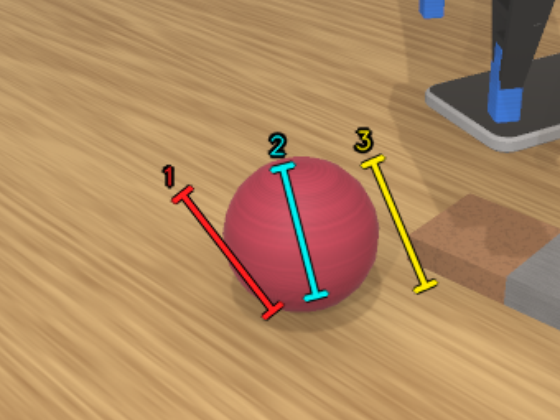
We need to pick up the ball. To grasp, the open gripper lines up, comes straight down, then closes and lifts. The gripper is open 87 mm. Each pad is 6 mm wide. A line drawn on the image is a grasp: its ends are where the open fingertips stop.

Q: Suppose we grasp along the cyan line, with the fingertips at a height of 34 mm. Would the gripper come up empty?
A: No.
